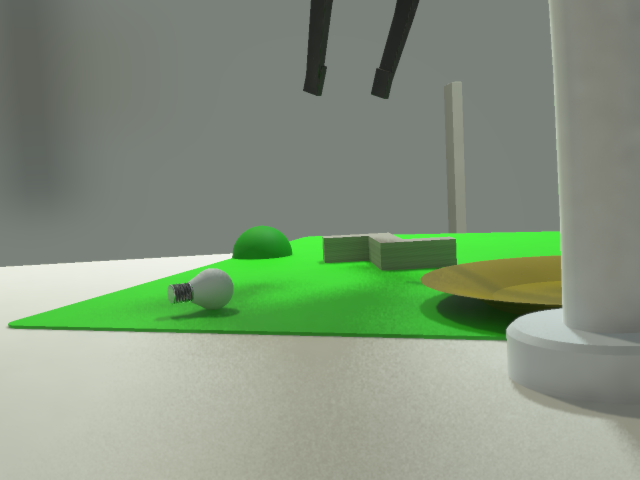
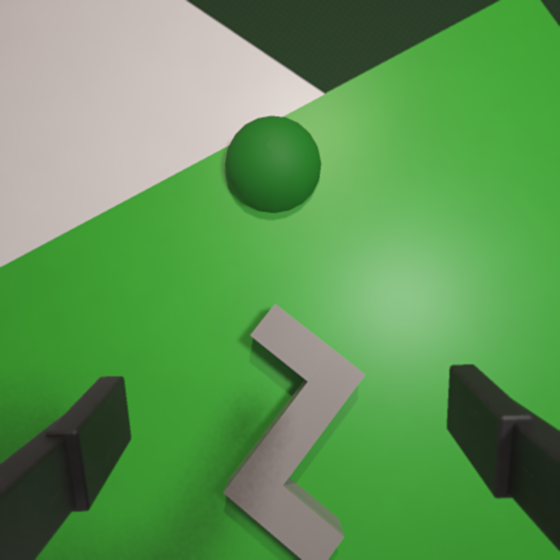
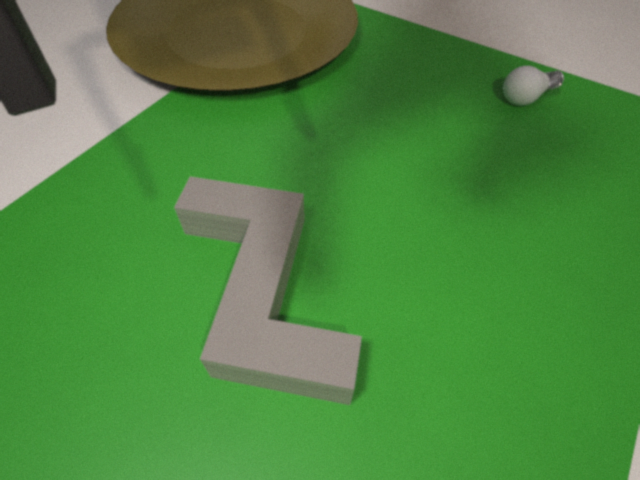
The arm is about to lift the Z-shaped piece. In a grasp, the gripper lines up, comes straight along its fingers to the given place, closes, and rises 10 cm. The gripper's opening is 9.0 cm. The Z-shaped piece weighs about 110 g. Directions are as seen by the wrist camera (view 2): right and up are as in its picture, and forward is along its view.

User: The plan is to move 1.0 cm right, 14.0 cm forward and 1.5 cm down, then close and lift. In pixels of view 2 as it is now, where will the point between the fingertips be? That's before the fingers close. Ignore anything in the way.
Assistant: (299, 361)

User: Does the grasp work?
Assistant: No.
